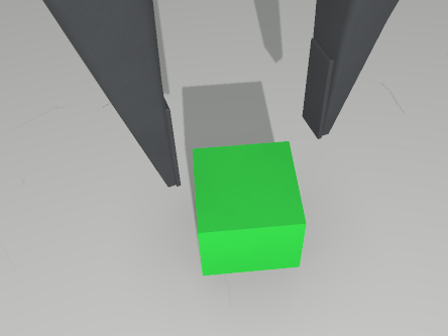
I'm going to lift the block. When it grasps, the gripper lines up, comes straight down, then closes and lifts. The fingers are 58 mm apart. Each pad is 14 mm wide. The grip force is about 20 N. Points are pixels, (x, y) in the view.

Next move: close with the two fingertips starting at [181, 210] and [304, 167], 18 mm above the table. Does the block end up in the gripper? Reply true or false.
true
